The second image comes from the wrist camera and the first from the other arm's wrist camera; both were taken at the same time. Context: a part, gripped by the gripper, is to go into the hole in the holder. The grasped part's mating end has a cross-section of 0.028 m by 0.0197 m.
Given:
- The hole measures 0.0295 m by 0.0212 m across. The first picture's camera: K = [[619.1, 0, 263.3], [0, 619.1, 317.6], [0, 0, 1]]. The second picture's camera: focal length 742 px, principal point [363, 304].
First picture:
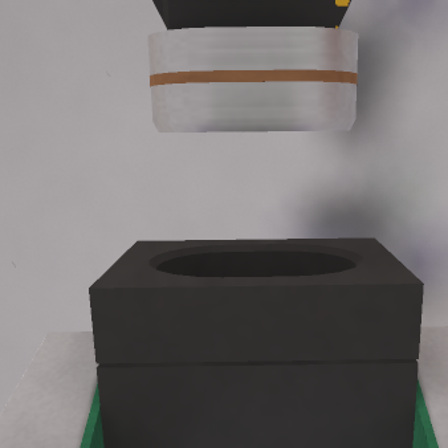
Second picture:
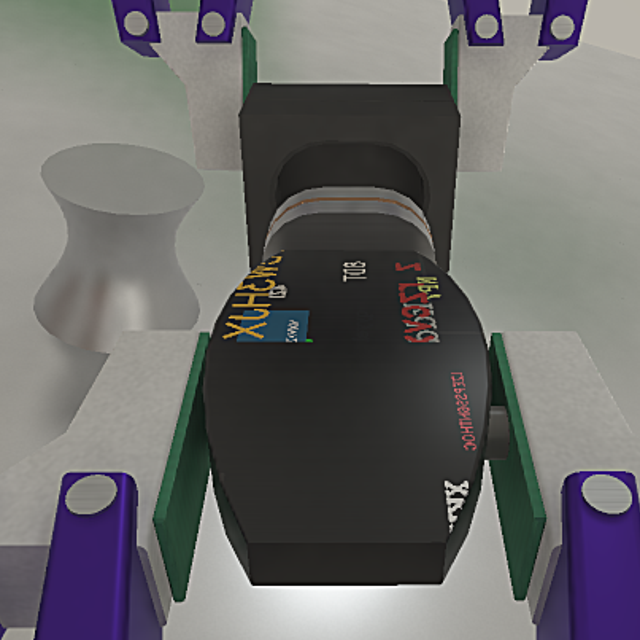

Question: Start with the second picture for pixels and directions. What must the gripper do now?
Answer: It's lined up and straight, so guide it straight in.

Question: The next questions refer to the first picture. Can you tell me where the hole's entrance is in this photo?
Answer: [256, 258]

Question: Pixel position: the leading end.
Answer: [254, 131]

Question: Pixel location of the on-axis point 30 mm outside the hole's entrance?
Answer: [253, 37]

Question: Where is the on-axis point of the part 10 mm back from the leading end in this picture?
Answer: [253, 53]

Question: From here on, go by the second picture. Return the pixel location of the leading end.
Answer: [349, 237]

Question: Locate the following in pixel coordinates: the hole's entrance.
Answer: [349, 198]

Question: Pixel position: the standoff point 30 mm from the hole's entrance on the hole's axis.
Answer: [349, 269]

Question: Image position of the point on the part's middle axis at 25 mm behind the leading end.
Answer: [348, 311]

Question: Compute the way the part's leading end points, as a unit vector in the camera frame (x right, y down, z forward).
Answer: [-0.01, -0.50, 0.86]

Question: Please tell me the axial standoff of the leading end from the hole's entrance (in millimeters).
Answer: 18.0

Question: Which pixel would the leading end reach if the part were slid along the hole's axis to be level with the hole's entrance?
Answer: [349, 198]

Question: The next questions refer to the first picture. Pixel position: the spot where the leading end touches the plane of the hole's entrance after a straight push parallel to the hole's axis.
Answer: [256, 258]
